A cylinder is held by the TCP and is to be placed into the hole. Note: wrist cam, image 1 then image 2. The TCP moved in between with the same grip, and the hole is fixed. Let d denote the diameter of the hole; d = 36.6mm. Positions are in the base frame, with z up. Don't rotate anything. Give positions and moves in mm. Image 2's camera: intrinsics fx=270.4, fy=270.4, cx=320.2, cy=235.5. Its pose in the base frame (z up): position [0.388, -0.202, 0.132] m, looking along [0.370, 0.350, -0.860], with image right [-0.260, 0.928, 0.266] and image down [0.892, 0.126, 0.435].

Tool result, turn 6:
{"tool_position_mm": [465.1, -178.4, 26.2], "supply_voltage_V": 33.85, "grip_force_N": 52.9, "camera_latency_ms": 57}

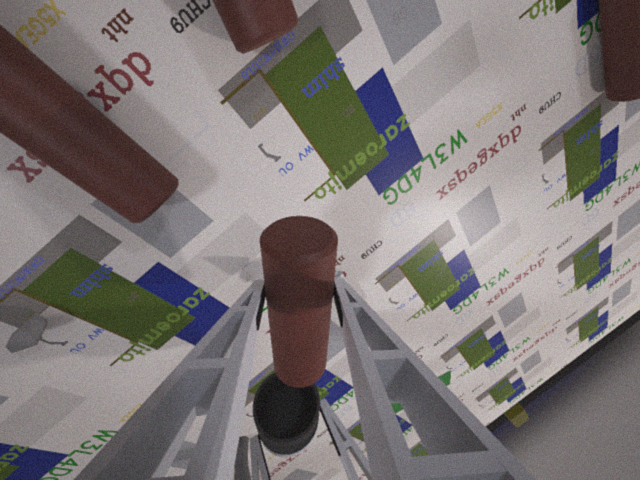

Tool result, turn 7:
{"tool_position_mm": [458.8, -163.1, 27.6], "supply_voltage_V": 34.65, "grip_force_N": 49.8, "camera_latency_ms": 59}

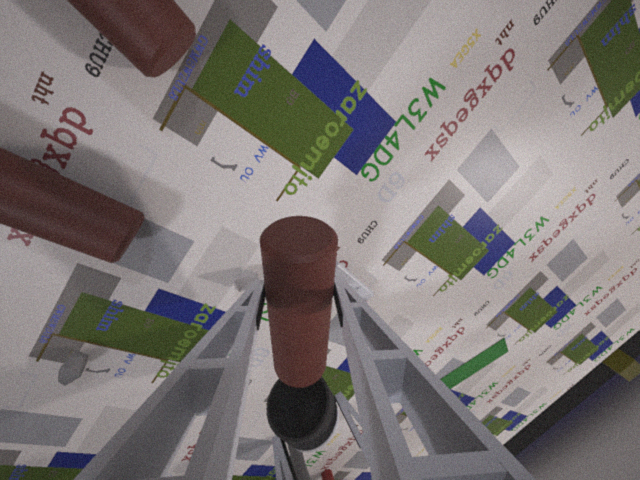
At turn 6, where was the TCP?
[465.1, -178.4, 26.2]
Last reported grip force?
49.8 N
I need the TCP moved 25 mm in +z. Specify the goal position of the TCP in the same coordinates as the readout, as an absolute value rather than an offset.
[458.8, -163.1, 52.6]
